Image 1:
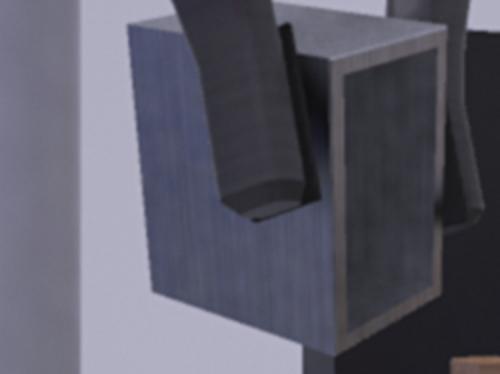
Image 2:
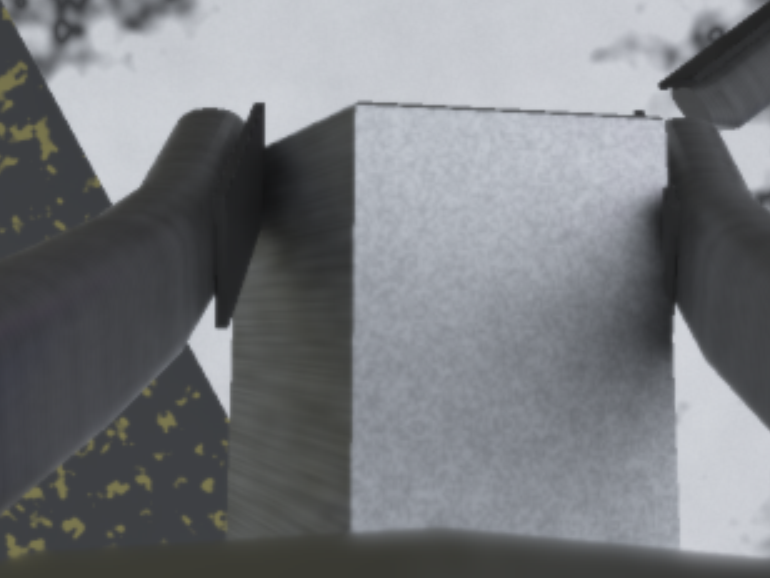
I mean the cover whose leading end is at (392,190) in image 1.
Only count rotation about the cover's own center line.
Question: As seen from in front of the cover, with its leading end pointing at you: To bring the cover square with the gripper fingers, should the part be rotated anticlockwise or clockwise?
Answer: clockwise

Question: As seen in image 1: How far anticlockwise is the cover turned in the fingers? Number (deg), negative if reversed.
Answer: 20

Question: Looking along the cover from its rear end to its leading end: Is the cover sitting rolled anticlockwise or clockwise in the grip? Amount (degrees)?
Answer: 20° clockwise
